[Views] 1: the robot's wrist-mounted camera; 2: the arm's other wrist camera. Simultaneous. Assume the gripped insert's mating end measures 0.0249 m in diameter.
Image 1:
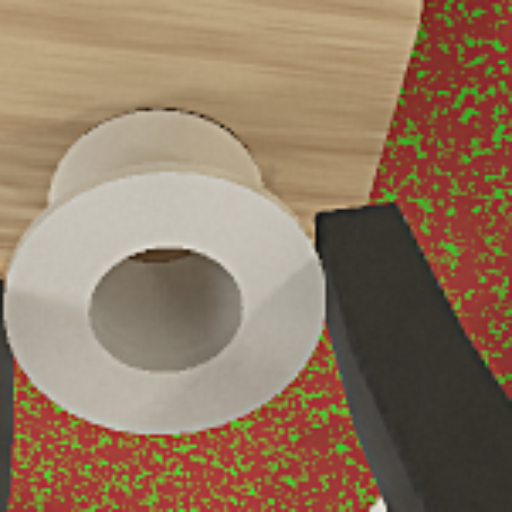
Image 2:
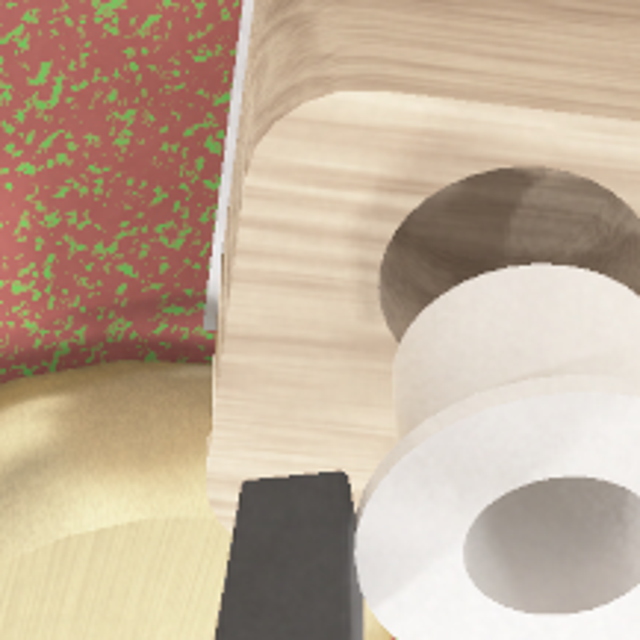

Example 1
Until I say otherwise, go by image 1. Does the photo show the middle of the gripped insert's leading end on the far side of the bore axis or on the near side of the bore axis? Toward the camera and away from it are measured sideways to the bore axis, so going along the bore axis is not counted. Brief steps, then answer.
Image 1: leading end at (157, 205), bore at (157, 198)
Image 2: leading end at (529, 373), bore at (517, 284)
Let g be the gap along the axis, d the offset away from image 1's camera, and s the offset to the right in image 1
s ≈ -0.1 mm
In image 1 it looks 0.8 mm out along the axis: 0.56 g + 0.83 d = 0.8
In image 2 it looks 8.1 mm out along the axis: 0.59 g - 0.81 d - 0.04 s = 8.1
Solving: g = 7.8 mm, d = -4.3 mm
Answer: near side
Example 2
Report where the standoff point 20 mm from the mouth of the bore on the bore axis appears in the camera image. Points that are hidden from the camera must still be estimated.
(170, 298)
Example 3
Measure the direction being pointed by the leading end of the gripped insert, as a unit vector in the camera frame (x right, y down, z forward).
[-0.08, -0.58, 0.81]
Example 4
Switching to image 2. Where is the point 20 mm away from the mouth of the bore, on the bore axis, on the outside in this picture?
(538, 425)
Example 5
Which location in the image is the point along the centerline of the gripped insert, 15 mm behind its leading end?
(551, 492)
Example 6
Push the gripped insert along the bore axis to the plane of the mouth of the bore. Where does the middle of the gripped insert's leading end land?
(521, 321)
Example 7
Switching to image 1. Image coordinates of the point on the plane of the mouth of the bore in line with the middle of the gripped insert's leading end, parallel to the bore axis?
(152, 169)
